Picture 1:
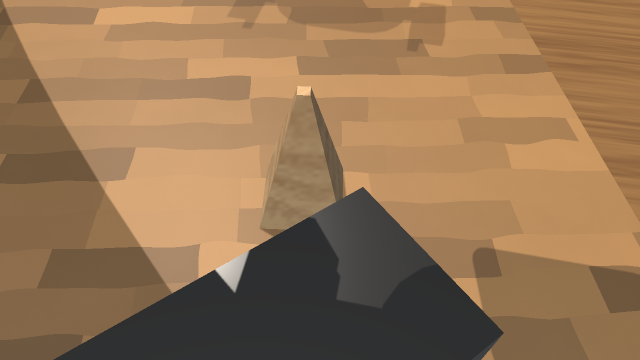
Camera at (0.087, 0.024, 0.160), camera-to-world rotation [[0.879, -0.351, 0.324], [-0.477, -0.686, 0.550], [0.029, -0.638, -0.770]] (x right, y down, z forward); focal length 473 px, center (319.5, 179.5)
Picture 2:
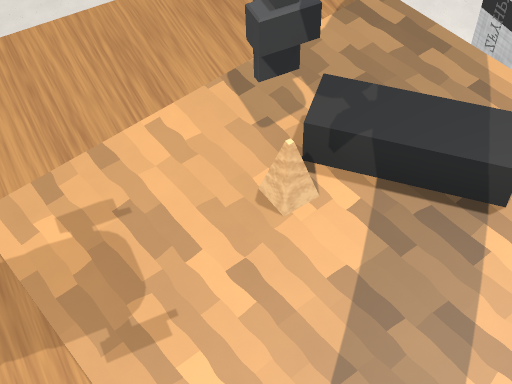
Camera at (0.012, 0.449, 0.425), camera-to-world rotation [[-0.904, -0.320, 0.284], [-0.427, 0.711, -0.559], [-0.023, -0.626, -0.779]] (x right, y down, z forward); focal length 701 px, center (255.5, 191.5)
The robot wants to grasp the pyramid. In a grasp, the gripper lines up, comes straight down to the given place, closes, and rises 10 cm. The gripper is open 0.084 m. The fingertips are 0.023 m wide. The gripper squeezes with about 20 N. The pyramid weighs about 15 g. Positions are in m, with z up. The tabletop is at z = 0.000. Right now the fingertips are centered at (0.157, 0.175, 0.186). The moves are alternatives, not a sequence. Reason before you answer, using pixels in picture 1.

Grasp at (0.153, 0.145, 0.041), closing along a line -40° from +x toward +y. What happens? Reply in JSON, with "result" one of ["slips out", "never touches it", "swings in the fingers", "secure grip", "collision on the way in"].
Open fingertips: (205, 84) and (421, 117)
Their height above the table: 0.041 m
Way in: clear.
The fingers overlap it by 0.015 m from their tips.
Width at the pads: 0.012 m
Once gripped, the pads press on it about 15° from head-on.
Weight: about 15 g
Center of mass: (303, 171), 0.005 m horizontally from the middle of where it's gripped
The pads can hold that.
Answer: {"result": "secure grip"}

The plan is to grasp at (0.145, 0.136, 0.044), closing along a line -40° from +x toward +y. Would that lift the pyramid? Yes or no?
Open fingertips: (193, 99) and (422, 135)
Their height above the table: 0.044 m
Way in: clear.
The fingers overlap it by 0.014 m from their tips.
Width at the pads: 0.012 m
Once gripped, the pads press on it about 15° from head-on.
Weight: about 15 g
Center of mass: (303, 171), 0.000 m horizontally from the middle of where it's gripped
The pads can hold that.
Answer: Yes
